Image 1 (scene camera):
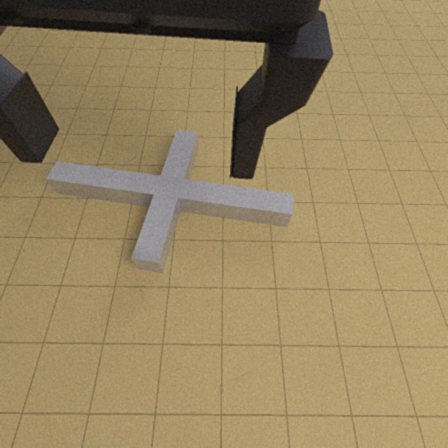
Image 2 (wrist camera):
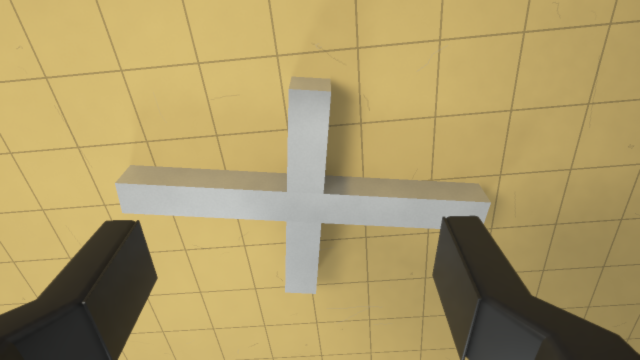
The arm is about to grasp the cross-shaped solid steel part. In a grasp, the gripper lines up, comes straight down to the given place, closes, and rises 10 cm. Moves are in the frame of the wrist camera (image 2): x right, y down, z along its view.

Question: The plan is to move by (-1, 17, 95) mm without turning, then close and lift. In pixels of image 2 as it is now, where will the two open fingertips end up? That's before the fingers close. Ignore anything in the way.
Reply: (224, 249) and (381, 248)

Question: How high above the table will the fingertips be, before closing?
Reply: 3 mm

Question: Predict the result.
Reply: It's held firmly, and lifts cleanly.

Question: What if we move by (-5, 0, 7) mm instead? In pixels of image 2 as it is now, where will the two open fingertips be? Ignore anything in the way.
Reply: (141, 246) and (413, 243)

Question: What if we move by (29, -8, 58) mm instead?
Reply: (273, 207) and (464, 205)

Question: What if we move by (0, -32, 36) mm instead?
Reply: (189, 148) and (408, 145)

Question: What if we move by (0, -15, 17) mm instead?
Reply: (171, 195) and (421, 192)

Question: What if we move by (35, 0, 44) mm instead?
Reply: (283, 230) and (490, 228)

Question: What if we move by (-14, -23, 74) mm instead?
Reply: (187, 174) and (361, 172)

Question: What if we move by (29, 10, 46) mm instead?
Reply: (269, 254) and (475, 252)

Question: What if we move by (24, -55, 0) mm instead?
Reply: (230, 60) and (519, 55)
